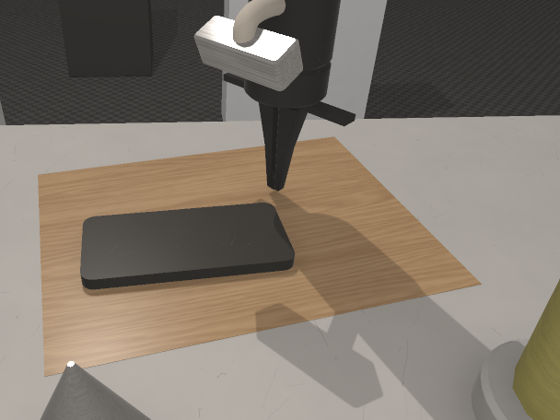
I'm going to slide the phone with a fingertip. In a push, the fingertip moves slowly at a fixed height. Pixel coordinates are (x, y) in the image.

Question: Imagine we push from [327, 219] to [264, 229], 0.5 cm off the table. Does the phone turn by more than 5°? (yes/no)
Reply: no
